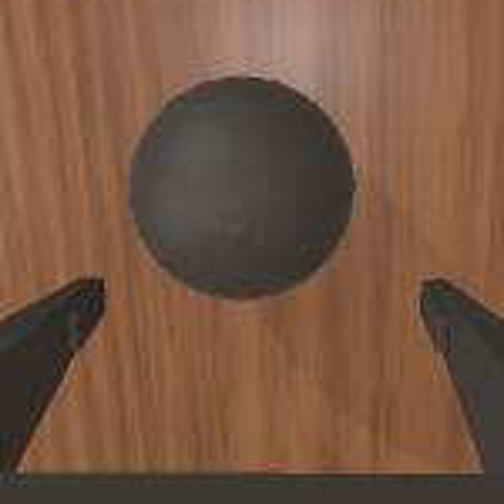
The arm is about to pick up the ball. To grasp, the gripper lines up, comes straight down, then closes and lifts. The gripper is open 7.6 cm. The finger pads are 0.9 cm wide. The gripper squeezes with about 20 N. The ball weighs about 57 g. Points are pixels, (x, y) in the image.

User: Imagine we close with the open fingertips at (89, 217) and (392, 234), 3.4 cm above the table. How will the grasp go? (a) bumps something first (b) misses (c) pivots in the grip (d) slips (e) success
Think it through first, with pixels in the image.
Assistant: Way in: clear.
The fingers overlap it by 2.3 cm from their tips.
Width at the pads: 5.3 cm
Once gripped, the pads press on it about 15° from head-on.
Weight: about 57 g
Center of mass: (243, 187), 0.9 cm horizontally from the middle of where it's gripped
The pads can hold that.
Answer: e
